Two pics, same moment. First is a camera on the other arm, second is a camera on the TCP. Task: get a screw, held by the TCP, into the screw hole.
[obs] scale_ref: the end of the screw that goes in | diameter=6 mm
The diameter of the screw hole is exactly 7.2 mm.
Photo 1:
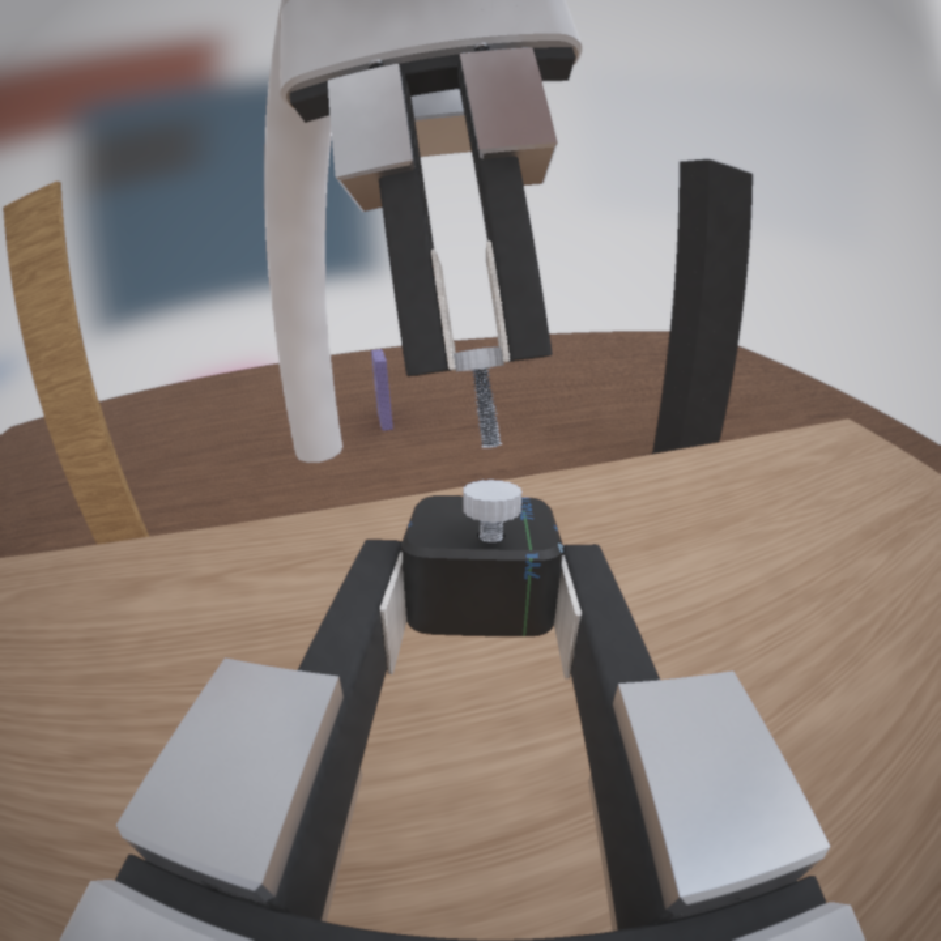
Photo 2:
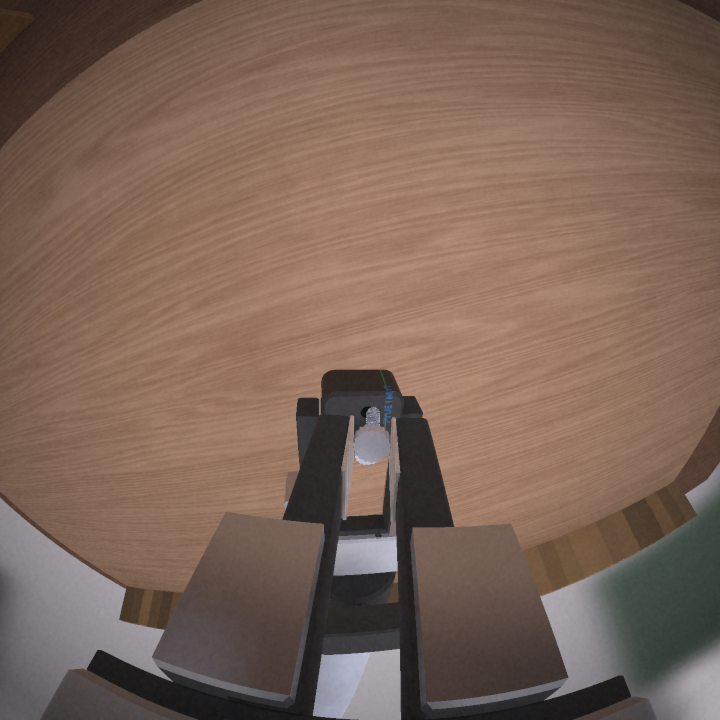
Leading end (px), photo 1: (491, 445)
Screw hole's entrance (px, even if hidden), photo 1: (490, 508)
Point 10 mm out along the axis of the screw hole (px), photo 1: (491, 476)
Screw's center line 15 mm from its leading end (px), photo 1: (484, 396)
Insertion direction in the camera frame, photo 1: [-0.01, 0.95, 0.32]
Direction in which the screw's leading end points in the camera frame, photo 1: [0.15, 0.97, 0.21]
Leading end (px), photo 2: (373, 412)
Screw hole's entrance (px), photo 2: (367, 412)
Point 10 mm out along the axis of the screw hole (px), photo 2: (370, 423)
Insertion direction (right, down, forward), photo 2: [-0.11, -0.41, 0.90]
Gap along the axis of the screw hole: 16.0 mm
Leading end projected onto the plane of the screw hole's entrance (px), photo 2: (368, 394)
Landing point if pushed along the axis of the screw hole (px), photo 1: (490, 495)
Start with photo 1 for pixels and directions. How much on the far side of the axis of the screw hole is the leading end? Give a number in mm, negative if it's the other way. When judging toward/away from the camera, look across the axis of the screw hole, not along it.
10.1
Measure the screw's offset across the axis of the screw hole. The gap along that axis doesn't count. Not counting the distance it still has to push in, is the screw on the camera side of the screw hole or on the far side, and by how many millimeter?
On the far side, 10.1 mm.
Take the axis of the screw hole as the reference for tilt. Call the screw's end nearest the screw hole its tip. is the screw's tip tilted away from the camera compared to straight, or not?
no
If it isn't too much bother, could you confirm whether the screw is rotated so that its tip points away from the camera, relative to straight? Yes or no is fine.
No
